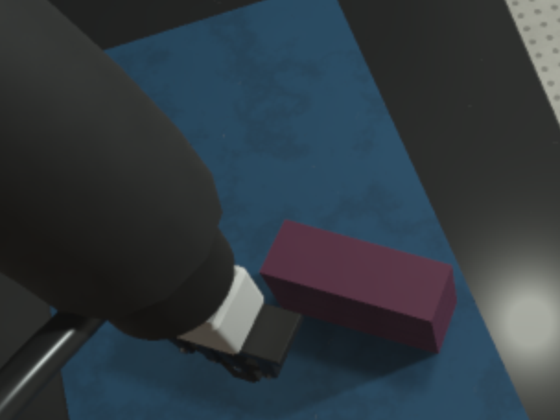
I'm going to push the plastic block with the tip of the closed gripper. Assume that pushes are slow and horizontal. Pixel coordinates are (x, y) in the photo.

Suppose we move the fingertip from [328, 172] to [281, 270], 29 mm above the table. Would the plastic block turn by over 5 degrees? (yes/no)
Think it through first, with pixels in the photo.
In the photo, it goes mostly down.
The center of mass is at [363, 287].
The push's line passes left of the center of mass.
Pushing down, left of the center of mass, turns it counterclockwise.
Answer: yes
